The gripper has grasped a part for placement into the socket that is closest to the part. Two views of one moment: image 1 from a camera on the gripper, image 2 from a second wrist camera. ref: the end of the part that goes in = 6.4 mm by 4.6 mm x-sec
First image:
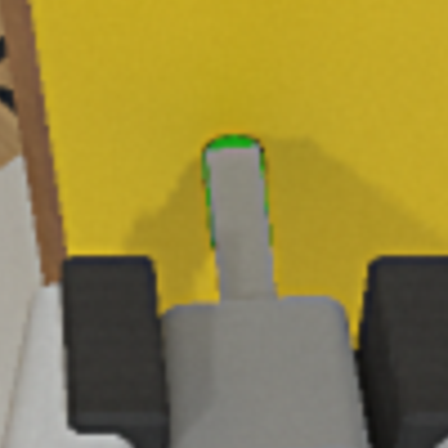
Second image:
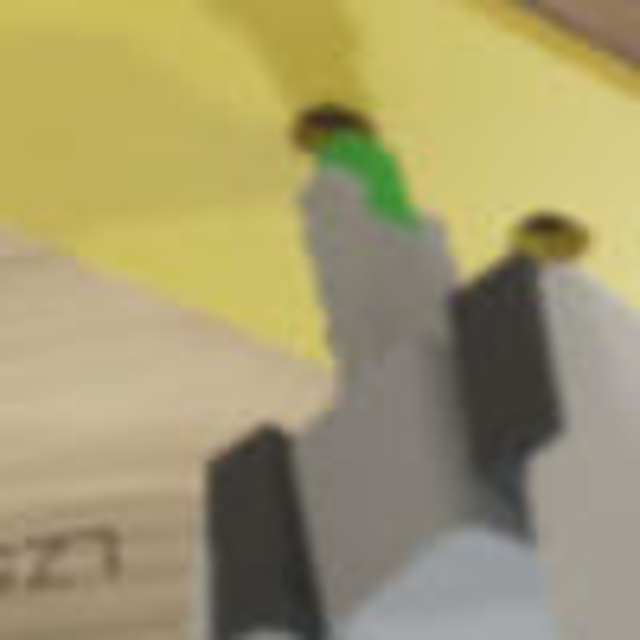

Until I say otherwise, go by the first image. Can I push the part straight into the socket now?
Not yet. Move the part 1.6 mm further from the camera. Then slide it straight in.
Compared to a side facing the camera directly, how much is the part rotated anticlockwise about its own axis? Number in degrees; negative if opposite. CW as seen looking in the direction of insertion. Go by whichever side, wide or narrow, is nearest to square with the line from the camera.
-1
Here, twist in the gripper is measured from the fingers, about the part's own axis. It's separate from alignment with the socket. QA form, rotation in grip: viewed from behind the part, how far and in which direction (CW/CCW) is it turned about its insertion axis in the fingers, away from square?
7° CCW
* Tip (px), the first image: (233,166)
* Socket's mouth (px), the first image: (233,168)
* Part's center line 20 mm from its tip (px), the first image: (250,333)
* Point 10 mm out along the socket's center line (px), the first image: (246,246)
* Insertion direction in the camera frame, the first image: [0.02, -0.51, 0.86]
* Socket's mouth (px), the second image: (334,135)
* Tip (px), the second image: (356,161)
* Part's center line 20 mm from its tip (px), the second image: (413,372)
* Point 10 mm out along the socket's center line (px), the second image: (357,237)
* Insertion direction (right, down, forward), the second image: [-0.09, -0.65, 0.75]
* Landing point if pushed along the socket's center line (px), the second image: (352,142)
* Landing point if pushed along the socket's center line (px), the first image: (231,152)
